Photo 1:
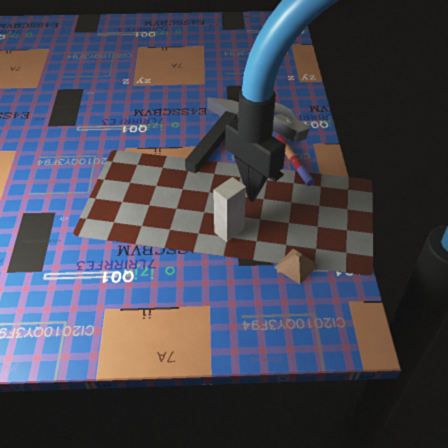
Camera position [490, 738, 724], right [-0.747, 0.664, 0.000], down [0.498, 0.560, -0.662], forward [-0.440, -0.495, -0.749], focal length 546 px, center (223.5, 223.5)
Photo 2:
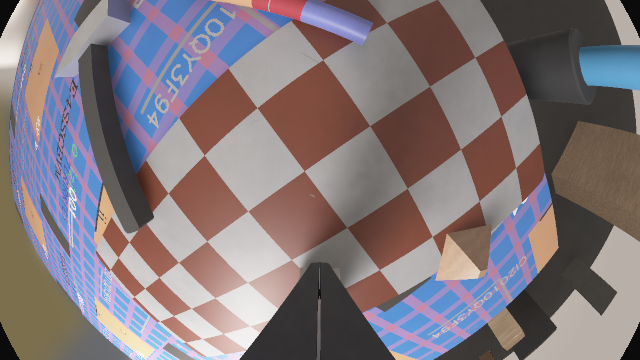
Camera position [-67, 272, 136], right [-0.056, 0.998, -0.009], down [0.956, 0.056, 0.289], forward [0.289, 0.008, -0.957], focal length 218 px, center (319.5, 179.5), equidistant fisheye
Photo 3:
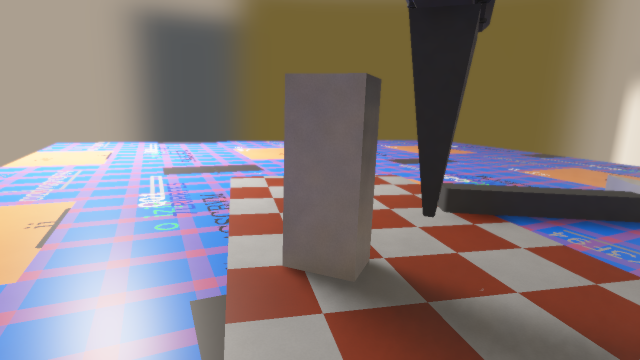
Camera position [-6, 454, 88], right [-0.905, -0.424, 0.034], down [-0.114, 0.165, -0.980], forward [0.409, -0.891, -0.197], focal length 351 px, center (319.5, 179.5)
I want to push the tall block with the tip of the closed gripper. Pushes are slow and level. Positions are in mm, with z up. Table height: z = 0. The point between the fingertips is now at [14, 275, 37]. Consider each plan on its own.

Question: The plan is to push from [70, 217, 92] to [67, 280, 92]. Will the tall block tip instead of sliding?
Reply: Yes.

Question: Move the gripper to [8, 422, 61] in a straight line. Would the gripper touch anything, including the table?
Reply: No

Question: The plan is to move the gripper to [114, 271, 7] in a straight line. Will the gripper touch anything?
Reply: Yes

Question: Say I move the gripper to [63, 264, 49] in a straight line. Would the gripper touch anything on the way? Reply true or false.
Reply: true
